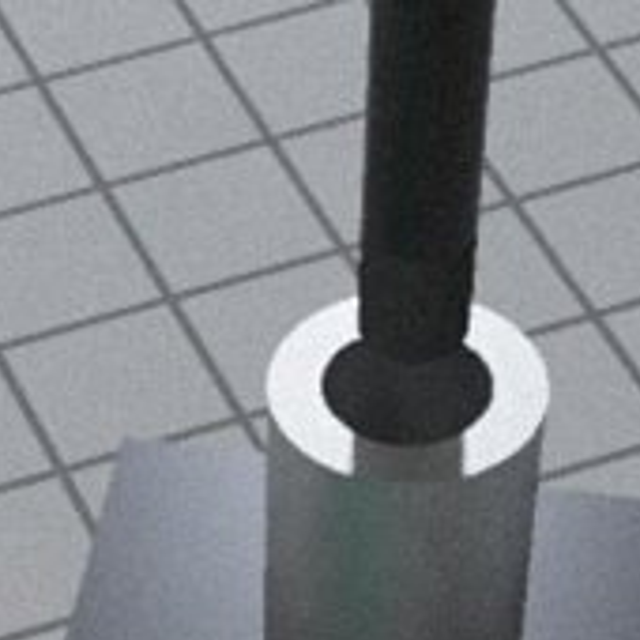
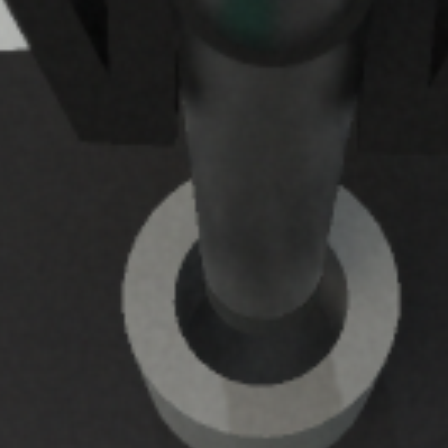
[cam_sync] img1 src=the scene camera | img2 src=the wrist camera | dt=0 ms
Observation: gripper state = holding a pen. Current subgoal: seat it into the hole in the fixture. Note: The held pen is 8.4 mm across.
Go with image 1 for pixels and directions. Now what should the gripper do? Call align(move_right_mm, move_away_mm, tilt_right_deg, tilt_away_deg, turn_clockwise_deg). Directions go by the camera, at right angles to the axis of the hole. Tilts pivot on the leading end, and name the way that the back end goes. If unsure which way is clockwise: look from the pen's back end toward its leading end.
align(-0.2, -0.8, 0, 0, 0)
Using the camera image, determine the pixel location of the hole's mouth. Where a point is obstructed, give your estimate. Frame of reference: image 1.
[407, 385]
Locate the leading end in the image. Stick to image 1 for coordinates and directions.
[412, 335]
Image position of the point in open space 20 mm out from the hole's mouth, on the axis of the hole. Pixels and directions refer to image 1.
[420, 166]
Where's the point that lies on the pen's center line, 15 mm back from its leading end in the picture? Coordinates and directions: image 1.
[422, 169]
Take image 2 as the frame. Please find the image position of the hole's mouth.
[261, 298]
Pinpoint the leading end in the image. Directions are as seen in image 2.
[262, 279]
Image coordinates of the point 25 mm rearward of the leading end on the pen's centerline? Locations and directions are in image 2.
[264, 222]
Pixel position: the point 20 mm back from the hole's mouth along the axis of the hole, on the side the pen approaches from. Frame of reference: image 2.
[262, 257]
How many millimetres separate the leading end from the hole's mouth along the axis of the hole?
4.2 mm
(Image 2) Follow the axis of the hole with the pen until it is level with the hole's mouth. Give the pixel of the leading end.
[261, 288]
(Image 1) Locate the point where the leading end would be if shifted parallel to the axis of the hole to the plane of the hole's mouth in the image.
[410, 378]
